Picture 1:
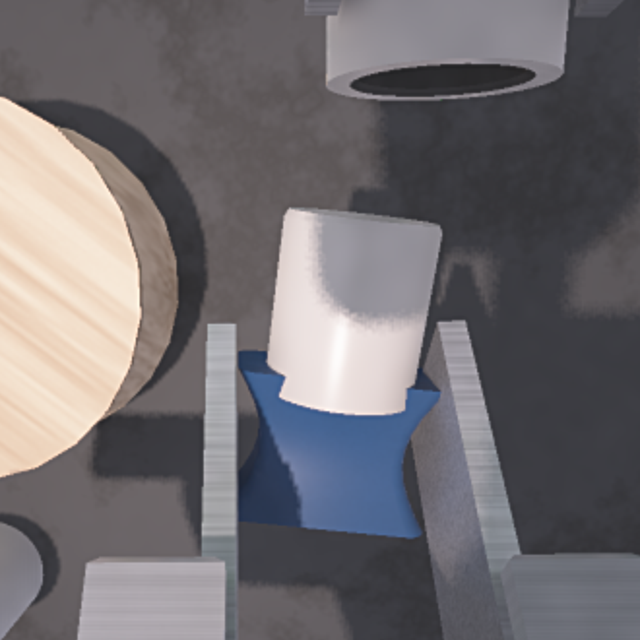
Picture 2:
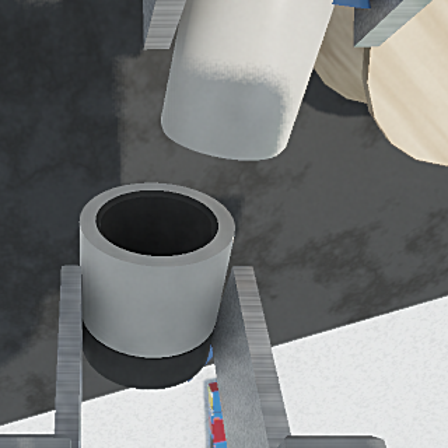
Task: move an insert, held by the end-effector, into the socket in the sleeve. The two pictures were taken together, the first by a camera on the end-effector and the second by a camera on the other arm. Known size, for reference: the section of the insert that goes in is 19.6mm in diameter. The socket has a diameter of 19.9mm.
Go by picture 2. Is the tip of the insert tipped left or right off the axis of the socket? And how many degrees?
left, 6 degrees
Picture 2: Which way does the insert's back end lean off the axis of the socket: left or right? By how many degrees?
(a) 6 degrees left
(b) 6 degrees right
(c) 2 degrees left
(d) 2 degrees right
b
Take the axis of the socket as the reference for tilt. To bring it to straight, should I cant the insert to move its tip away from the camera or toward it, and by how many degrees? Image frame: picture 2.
Tip away from the camera, 5°
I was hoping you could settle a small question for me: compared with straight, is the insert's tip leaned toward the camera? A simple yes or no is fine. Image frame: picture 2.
Yes
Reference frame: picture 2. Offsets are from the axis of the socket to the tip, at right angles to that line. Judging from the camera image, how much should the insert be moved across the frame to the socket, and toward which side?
9 mm toward the left
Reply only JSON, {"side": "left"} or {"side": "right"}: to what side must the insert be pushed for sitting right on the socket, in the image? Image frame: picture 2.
{"side": "left"}
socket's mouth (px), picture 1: (440, 82)
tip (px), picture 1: (363, 216)
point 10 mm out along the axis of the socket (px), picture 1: (435, 169)
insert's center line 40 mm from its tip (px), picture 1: (319, 508)
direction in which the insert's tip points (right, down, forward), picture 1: [0.10, -0.94, -0.31]
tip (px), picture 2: (221, 136)
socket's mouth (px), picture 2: (156, 220)
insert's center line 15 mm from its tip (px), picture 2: (249, 29)
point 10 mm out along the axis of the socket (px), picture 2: (161, 167)
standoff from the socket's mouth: 16 mm
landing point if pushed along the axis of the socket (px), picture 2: (207, 221)
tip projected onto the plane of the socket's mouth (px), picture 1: (367, 81)
